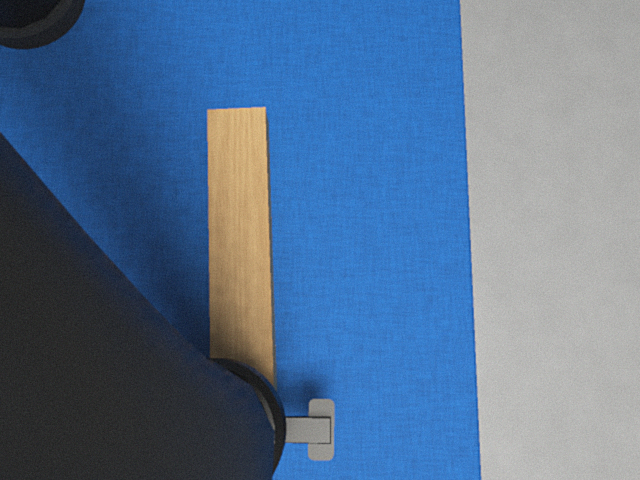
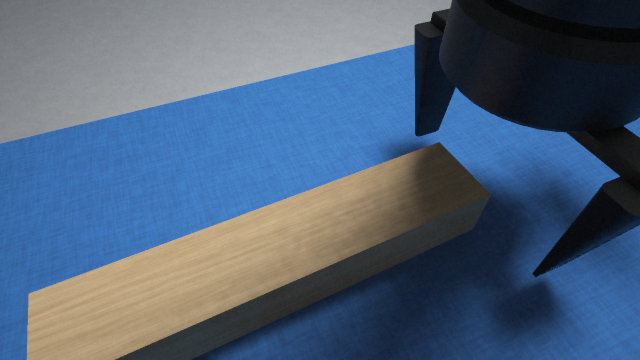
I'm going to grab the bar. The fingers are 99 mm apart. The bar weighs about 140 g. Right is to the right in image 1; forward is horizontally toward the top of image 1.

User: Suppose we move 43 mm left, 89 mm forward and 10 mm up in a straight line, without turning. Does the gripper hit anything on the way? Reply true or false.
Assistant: true
